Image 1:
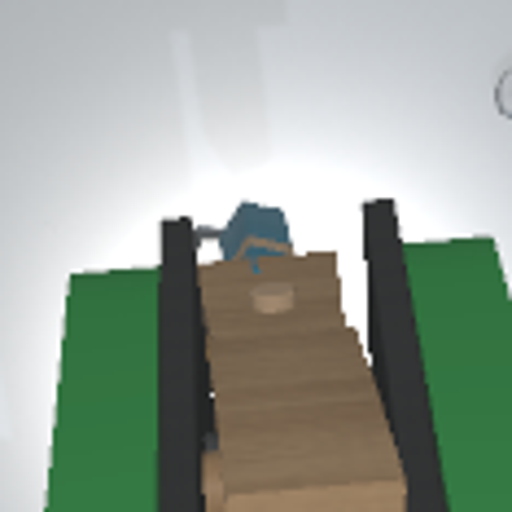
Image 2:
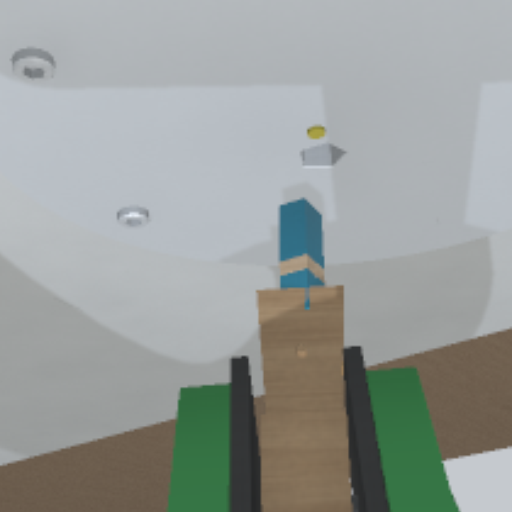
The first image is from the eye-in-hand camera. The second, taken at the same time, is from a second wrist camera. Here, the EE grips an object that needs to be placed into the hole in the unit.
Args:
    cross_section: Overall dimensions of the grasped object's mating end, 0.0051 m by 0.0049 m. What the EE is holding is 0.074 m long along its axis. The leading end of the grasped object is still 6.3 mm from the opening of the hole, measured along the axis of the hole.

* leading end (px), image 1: (255, 233)
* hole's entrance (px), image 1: (214, 259)
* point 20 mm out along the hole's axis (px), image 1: (205, 238)
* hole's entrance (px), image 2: (322, 156)
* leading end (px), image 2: (298, 214)
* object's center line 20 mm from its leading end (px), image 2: (302, 349)
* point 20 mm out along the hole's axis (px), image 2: (335, 322)
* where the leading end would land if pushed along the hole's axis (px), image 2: (294, 163)
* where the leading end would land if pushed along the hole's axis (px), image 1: (256, 239)

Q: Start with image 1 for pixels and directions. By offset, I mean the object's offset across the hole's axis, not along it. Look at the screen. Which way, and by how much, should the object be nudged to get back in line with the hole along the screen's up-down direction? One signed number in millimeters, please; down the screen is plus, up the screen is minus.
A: +1.4 mm

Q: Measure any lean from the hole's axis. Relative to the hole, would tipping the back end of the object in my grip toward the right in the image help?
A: No

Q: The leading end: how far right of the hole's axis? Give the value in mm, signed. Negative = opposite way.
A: 3.1

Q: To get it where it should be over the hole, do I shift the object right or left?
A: left

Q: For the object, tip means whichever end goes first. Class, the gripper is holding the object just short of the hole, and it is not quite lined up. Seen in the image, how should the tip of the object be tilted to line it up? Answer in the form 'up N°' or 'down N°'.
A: down 21°

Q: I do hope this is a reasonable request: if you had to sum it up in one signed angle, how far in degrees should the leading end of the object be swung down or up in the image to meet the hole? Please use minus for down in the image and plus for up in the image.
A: -21°

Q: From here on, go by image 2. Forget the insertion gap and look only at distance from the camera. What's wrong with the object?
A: Too far from the camera.
